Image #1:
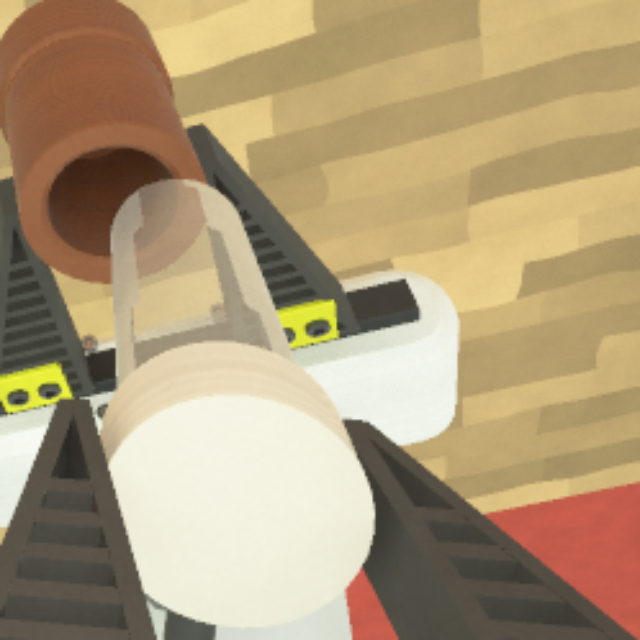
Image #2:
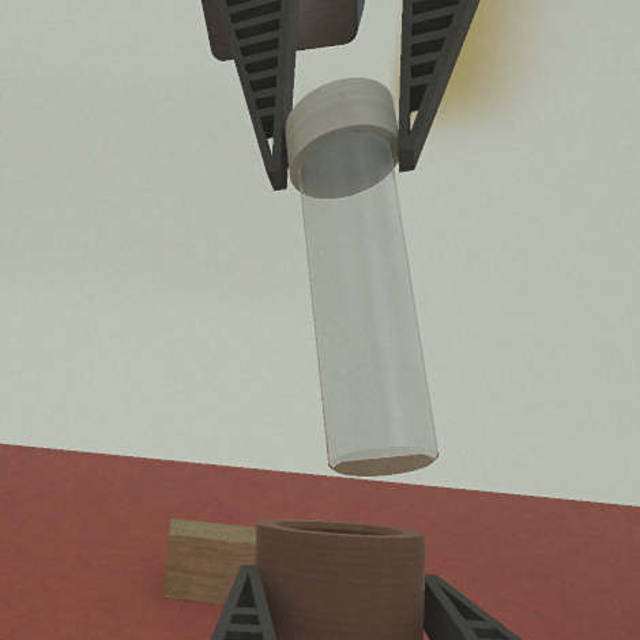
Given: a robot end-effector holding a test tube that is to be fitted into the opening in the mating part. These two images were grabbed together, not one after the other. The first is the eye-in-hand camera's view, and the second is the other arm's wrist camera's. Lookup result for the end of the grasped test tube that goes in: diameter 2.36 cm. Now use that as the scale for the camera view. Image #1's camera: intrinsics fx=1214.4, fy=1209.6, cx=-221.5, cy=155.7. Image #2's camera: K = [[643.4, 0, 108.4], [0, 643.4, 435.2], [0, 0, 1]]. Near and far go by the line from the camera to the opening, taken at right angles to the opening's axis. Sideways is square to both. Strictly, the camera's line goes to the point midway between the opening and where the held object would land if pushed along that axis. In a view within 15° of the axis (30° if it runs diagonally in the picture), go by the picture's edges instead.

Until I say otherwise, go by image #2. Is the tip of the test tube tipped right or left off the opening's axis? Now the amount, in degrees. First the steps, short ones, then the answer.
Tip at (382, 465)
50 mm back along its center line: (357, 274)
If it were straight, that would be at (388, 249)
The difference has a component of 29.2 px left
At about 4.47 px/mm, that's 29.2 / 4.47 = 6.5 mm
Its back end leans asin(6.5 / 50) = 7° that way, so its tip points right
So: right, 7°
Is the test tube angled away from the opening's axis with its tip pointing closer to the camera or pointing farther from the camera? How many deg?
closer, 14°
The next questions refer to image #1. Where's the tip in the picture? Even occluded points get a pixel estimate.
(176, 238)
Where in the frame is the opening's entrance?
(113, 206)
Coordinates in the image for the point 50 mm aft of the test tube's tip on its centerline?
(198, 342)
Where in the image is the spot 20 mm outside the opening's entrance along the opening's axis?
(128, 261)
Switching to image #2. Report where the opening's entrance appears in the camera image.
(337, 527)
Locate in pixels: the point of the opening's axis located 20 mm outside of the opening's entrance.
(340, 441)
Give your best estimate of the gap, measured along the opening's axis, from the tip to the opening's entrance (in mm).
14.8 mm
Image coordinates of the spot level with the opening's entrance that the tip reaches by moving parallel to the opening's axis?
(380, 530)
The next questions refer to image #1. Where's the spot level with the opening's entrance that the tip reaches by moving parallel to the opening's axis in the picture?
(162, 198)
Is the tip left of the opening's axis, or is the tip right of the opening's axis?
right
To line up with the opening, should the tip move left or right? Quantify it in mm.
left, 9.4 mm
